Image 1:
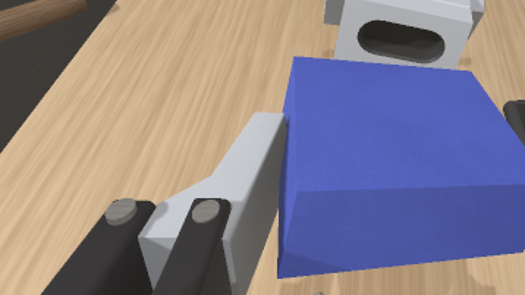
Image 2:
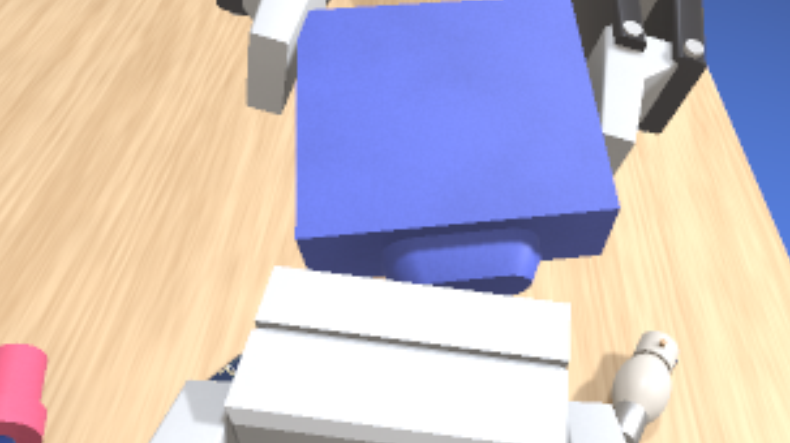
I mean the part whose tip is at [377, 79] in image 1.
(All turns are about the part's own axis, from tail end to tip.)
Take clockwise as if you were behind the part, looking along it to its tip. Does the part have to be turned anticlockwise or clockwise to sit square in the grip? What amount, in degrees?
Anticlockwise, 12°
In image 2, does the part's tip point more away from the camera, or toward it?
Toward
